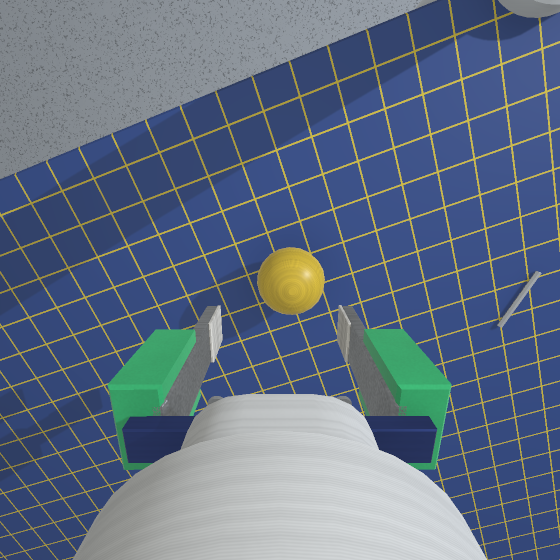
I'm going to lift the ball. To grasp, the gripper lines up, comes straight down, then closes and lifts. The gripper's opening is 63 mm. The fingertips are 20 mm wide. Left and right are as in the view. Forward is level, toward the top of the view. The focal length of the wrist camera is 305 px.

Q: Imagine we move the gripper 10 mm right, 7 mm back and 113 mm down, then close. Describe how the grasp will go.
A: It's held firmly, and lifts cleanly.

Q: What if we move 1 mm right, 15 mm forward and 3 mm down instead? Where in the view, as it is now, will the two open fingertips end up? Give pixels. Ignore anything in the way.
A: [222, 294] and [339, 294]

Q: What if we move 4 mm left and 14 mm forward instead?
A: [212, 298] and [331, 297]
